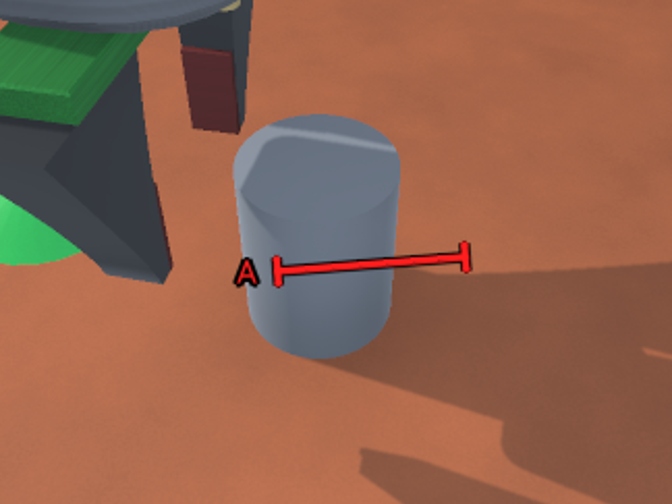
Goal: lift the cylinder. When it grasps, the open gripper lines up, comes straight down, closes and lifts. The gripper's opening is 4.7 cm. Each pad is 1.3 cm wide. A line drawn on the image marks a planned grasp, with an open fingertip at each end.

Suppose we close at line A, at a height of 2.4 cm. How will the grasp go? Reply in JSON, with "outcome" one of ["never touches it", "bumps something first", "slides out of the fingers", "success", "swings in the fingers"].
{"outcome": "bumps something first"}
